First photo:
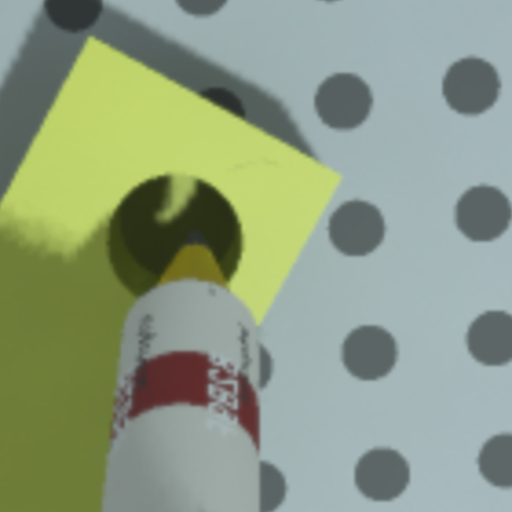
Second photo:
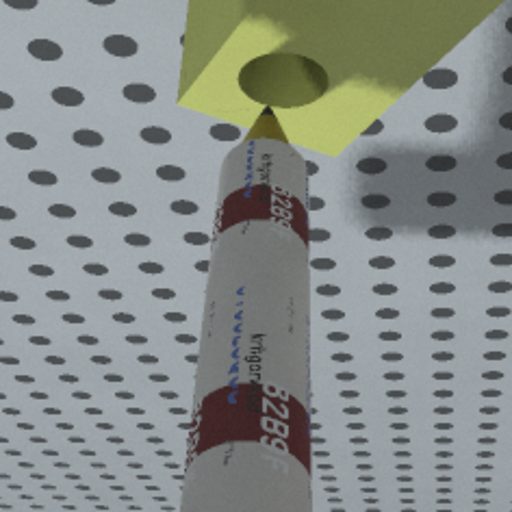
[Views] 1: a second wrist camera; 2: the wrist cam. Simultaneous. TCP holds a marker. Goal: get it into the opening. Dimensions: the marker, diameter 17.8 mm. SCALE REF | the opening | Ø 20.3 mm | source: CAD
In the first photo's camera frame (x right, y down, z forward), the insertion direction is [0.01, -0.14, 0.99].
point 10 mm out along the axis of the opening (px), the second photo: (281, 117)
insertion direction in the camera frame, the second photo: [0.05, -0.84, 0.54]
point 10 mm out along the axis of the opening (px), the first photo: (173, 248)
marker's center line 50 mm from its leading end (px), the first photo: (184, 444)
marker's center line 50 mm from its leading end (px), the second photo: (260, 245)
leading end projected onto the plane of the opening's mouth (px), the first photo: (196, 232)

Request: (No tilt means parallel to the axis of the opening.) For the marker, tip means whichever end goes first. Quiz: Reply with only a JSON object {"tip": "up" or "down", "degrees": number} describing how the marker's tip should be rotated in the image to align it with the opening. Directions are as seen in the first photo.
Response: {"tip": "down", "degrees": 24}

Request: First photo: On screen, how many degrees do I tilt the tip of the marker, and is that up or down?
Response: 24°, down
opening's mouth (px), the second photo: (283, 81)
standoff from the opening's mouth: 6.9 mm
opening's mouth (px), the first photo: (174, 242)
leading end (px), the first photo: (196, 236)

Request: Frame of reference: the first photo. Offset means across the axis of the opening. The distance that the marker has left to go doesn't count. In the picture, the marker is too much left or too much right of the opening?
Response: Too much right
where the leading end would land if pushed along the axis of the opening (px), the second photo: (269, 84)

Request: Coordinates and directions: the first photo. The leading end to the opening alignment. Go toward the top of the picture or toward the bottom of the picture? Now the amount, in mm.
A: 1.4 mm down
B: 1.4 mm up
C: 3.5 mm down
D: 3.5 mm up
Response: A
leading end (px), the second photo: (267, 109)
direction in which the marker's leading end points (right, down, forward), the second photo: [0.03, -0.54, 0.84]

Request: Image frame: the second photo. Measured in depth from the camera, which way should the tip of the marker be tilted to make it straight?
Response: Toward the camera

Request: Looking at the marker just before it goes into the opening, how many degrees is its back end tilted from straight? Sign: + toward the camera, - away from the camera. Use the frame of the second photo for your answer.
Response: +25°
